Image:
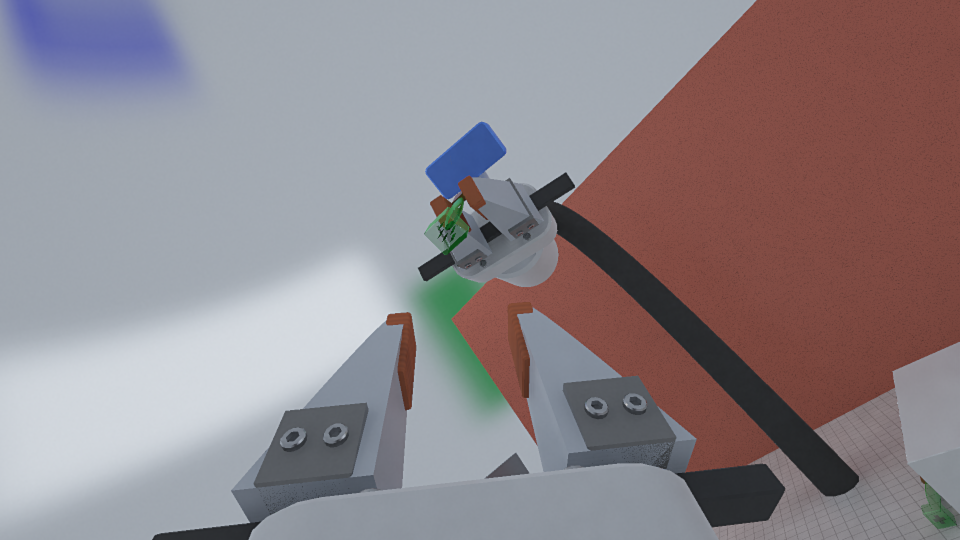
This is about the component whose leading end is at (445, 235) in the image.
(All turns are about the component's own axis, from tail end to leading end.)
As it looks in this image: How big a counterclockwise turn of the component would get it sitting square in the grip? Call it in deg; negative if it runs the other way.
-10
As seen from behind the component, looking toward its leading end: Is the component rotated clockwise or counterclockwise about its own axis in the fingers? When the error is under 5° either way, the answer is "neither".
Clockwise
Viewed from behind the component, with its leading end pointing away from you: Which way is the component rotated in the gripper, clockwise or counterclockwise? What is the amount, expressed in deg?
Clockwise, 10°
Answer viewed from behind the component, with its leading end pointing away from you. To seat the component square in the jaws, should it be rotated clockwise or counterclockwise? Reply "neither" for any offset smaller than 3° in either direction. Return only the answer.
Counterclockwise
